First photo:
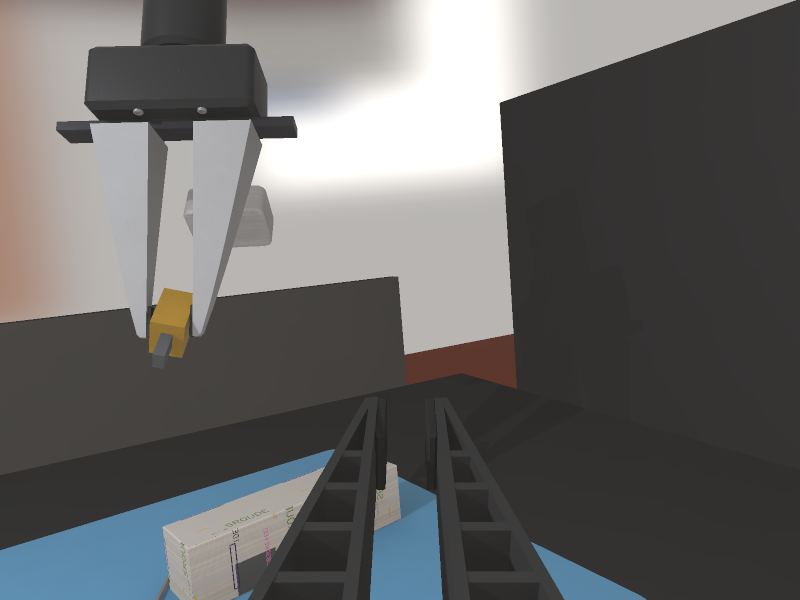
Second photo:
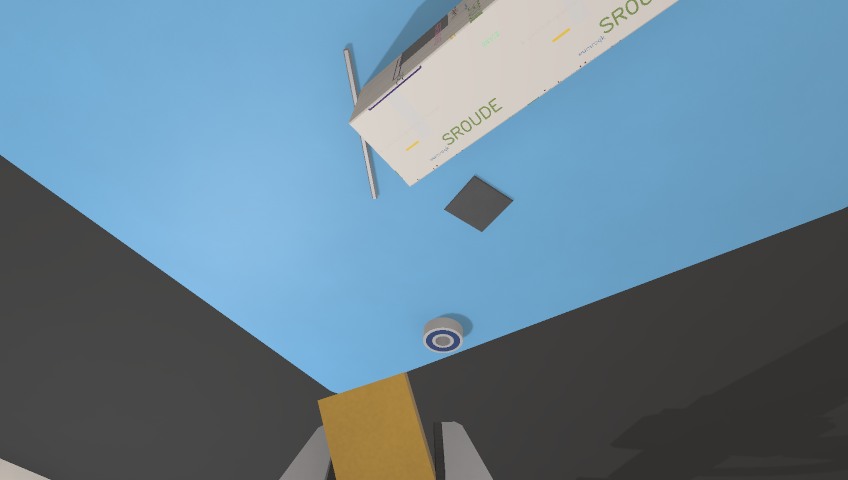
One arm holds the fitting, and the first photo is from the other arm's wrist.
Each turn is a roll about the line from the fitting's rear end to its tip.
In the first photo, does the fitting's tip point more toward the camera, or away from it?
toward
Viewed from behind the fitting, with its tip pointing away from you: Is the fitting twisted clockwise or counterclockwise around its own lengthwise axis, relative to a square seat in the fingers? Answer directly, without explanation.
counterclockwise
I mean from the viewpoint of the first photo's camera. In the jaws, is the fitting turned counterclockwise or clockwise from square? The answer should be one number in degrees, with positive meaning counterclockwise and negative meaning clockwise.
-17
